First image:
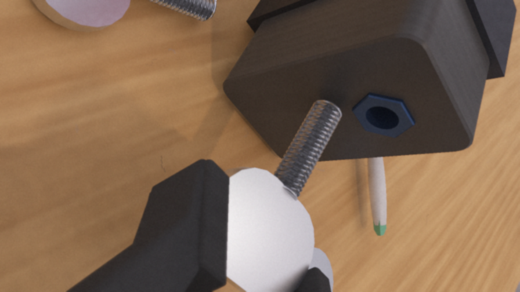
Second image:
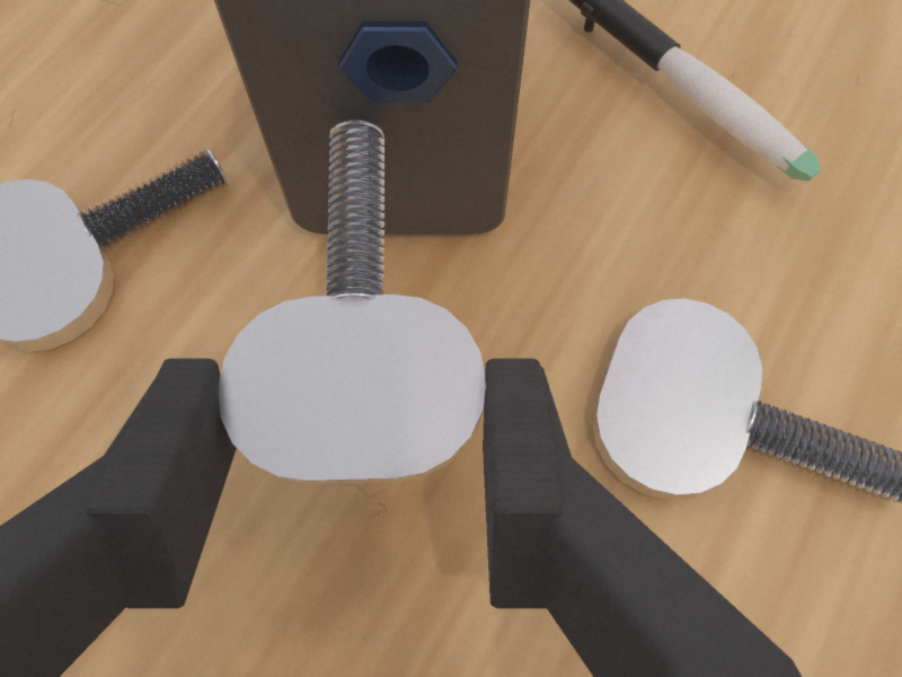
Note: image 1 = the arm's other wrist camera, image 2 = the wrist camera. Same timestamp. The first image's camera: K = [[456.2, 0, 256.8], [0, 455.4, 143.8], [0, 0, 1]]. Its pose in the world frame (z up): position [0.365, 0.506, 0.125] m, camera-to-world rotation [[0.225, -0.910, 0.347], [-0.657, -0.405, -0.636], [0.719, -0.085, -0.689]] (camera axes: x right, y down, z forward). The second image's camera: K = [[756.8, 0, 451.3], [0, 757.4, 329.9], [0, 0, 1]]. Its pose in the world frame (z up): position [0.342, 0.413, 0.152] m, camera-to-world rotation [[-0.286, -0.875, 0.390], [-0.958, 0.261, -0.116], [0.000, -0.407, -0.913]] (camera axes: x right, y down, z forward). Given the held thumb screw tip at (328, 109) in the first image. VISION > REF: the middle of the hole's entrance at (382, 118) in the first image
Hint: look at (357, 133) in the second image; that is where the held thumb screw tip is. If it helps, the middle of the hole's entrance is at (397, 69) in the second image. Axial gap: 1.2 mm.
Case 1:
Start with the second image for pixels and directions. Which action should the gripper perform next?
Tilt the held thumb screw's tail end 2.4° to the left and 7.0° toward the viewer, pivoting on its tip. Move the held thumb screw 6.3 mm to the right and 15.6 mm toward the viewer. Then push it straight in.
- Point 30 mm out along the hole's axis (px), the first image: (353, 197)
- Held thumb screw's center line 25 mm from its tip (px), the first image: (293, 172)
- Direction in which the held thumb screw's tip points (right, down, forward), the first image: [0.48, -0.78, 0.41]
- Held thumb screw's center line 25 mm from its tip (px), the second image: (355, 263)
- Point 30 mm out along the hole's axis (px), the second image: (391, 228)
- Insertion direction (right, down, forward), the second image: [0.00, -0.91, 0.41]
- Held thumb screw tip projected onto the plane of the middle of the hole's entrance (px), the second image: (357, 128)
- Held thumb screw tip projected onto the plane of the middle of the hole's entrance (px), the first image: (329, 106)
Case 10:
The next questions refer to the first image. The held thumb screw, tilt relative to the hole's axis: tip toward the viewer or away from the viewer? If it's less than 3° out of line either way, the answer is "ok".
Toward
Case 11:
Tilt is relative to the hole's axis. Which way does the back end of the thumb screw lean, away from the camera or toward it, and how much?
Away from the camera, 6.0 degrees.
